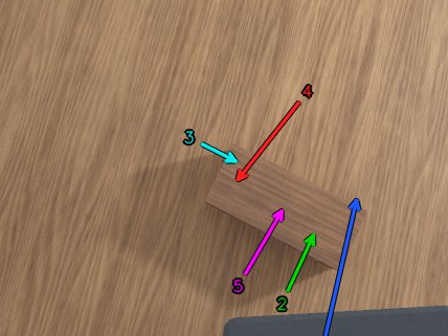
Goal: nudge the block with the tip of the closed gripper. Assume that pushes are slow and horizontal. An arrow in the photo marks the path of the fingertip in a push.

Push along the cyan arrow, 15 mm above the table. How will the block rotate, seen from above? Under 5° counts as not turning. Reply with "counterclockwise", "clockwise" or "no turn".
no turn
